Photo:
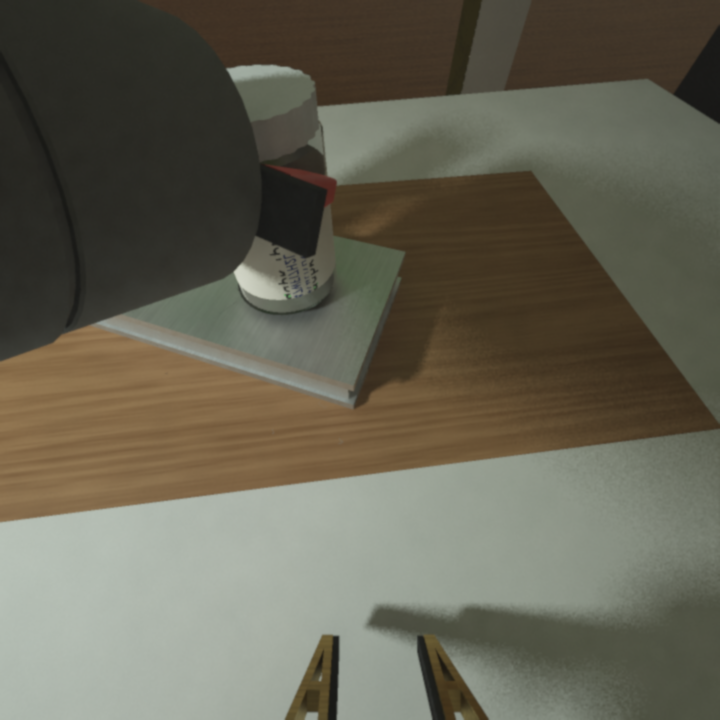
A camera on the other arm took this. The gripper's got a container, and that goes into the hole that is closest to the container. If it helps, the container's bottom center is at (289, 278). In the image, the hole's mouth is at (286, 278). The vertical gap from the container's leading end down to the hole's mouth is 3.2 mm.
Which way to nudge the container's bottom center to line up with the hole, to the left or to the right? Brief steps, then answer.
Bottom at (289, 278), hole at (286, 278)
Gap along the axis ≈ 3.2 mm
Pushed straight in, it lands at (290, 282)
Its miss has a component of 3.0 px to the right
Scale that way ≈ 1.77 px/mm
Offset = 3.0 / 1.77 = 1.7 mm
Answer: Left

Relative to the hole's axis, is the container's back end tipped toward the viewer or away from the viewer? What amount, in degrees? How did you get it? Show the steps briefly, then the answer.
If it were straight, the container would be seen about 46° from end-on
It's seen about 48° from end-on
Its back end leans 48 - 46 = 2° away from the viewer, so its bottom points toward the viewer
Answer: 2° away

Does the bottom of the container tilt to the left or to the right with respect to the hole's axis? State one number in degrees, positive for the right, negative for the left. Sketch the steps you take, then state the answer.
Bottom at (289, 278)
50 mm back along its center line: (268, 193)
If it were straight, that would be at (271, 194)
The difference has a component of 3.2 px to the left
At about 2.31 px/mm, that's 3.2 / 2.31 = 1.4 mm
Its back end leans asin(1.4 / 50) = 2° that way, so its bottom points to the right
Answer: 2

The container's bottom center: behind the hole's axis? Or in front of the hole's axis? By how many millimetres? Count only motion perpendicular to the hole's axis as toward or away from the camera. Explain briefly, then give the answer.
Bottom at (289, 278), hole at (286, 278)
Gap along the axis ≈ 3.2 mm
Pushed straight in, it lands at (290, 282)
Its miss has a component of 5.2 px toward the viewer
Scale that way ≈ 1.26 px/mm
Offset = 5.2 / 1.26 = 4.1 mm
Answer: 4.1 mm in front
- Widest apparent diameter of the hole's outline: 96 px
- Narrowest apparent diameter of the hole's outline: 68 px
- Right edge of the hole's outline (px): (332, 269)
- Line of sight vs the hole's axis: 47°
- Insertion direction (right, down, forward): [0.00, 0.54, 0.84]
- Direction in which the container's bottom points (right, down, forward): [0.04, 0.55, 0.83]
